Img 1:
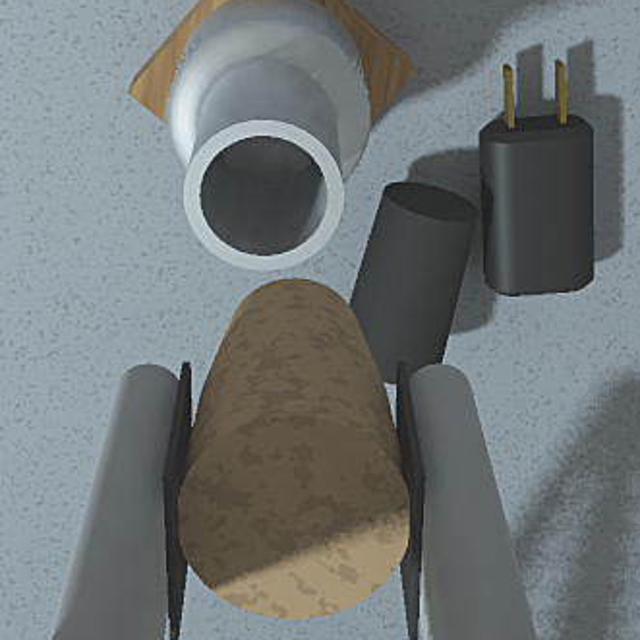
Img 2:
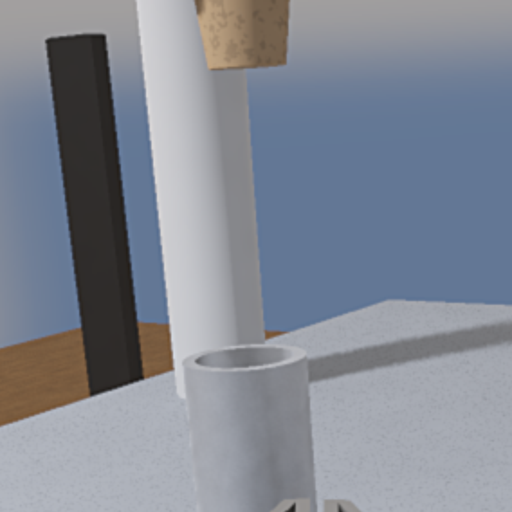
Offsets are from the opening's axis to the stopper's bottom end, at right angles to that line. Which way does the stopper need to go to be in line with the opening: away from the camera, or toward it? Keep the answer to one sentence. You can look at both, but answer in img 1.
It needs to go away from the camera.
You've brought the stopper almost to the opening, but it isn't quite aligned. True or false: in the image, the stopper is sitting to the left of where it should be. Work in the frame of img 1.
False
